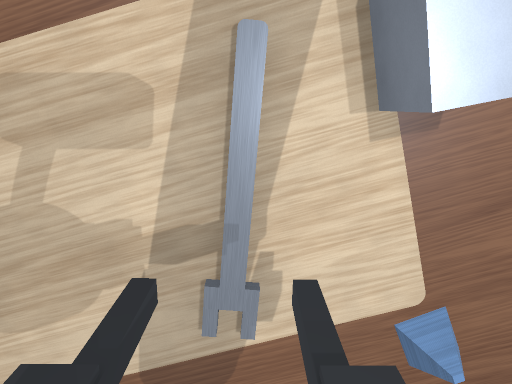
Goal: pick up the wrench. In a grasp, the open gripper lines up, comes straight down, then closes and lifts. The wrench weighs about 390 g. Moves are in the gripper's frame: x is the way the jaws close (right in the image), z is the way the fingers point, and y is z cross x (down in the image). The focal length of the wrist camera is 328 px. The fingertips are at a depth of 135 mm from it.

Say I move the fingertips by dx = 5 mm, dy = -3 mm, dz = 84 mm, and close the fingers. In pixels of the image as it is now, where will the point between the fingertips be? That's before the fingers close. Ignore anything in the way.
[242, 215]

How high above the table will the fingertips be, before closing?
19 mm

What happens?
The fingers miss it, and close on air.

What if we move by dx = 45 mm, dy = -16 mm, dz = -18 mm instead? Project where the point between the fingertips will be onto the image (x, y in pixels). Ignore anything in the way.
[351, 278]

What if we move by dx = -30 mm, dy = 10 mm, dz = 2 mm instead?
[154, 307]

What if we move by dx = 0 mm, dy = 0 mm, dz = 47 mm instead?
[231, 243]

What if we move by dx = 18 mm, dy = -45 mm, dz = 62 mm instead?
[266, 158]

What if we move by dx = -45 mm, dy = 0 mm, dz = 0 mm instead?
[115, 288]

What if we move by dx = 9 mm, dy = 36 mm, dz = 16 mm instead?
[247, 337]

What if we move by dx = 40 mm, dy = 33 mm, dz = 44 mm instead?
[301, 300]

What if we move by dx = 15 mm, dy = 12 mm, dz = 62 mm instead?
[257, 251]
